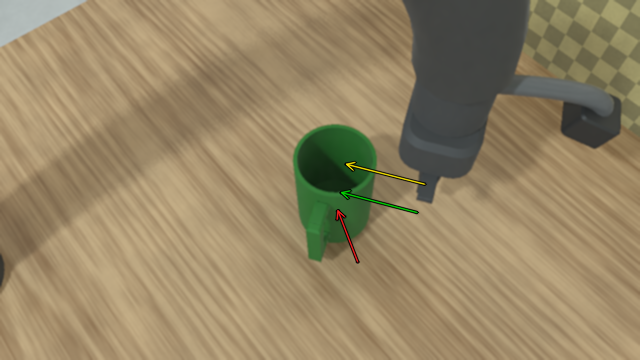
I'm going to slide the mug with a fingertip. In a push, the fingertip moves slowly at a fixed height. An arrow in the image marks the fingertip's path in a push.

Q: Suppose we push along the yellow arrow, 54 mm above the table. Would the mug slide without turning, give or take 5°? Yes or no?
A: No
